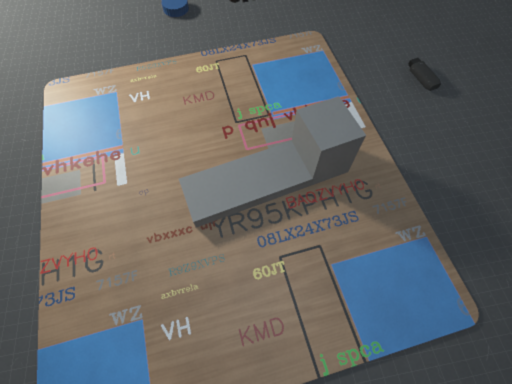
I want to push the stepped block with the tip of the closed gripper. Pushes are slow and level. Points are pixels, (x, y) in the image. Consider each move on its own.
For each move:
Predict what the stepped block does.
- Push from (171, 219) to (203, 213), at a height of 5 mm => It slides along with almost no turn.
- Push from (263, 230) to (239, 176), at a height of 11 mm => It slides, and turns clockwise by about 25° (seen from above).
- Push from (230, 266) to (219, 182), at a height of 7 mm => It slides, and turns clockwise by about 25° (seen from above).
